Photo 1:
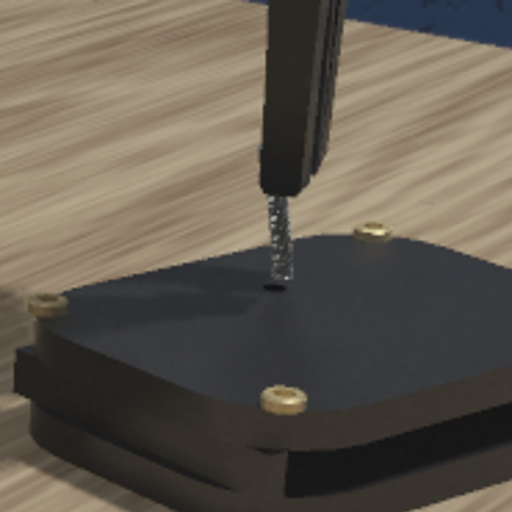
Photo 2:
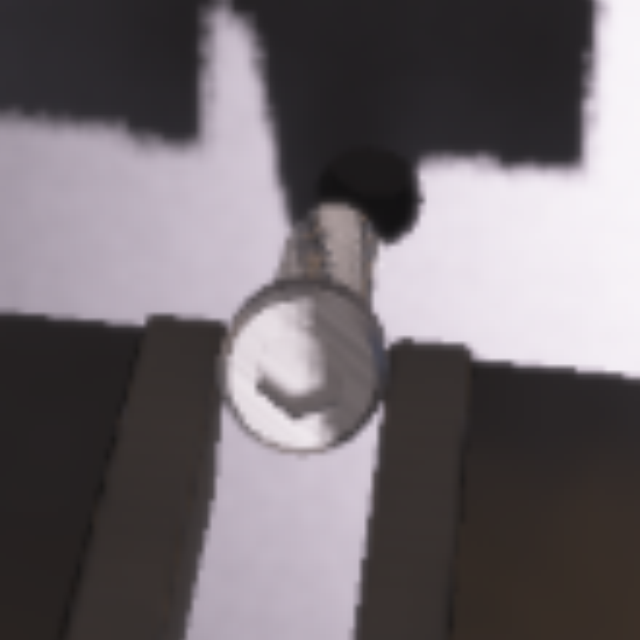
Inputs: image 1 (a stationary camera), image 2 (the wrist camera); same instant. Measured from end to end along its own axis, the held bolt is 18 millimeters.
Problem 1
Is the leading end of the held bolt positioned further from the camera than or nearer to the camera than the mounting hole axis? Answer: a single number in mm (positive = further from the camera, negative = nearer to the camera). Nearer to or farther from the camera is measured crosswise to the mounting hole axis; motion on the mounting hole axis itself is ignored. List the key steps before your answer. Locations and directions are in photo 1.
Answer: Photo 1: tip at (282, 277), mounting hole at (274, 287)
Photo 2: tip at (333, 250), mounting hole at (369, 198)
Let g be the gap along the axis, d the offset away from photo 1's camera, and s the offset to the right in photo 1
s ≈ 1.0 mm
In photo 1 it looks 1.4 mm out along the axis: 0.96 g + 0.3 d = 1.4
In photo 2 it looks -0.9 mm across the axis (right is positive): 0.98 d + 0.22 s = -0.9
Solving: g = 1.8 mm, d = -1.1 mm
Final answer: -1.1
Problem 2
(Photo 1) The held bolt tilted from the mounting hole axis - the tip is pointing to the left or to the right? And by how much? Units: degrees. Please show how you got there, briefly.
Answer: Tip at (282, 277)
10 mm back along its center line: (278, 205)
If it were straight, that would be at (289, 205)
The difference has a component of 11.8 px to the left
At about 7.51 px/mm, that's 11.8 / 7.51 = 1.6 mm
Its tail end leans asin(1.6 / 10) = 9° that way, so its tip points to the right
Final answer: 9 degrees right
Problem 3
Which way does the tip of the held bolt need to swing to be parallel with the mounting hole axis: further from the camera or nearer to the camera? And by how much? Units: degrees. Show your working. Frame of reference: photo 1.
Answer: If it were straight, the held bolt would be seen about 73° from end-on
It's seen about 74° from end-on
Its tail end leans 74 - 73 = 1° further from the camera, so its tip points nearer to the camera
Final answer: 1 degree further
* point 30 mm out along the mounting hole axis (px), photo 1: (295, 66)
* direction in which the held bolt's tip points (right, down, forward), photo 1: [0.12, 0.90, 0.42]
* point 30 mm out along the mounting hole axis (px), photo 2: (311, 587)
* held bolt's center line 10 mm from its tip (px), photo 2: (316, 314)
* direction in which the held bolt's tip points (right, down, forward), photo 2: [0.03, -0.02, 1.00]
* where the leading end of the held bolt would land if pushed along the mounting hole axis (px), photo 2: (336, 230)
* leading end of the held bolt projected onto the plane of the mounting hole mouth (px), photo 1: (281, 290)
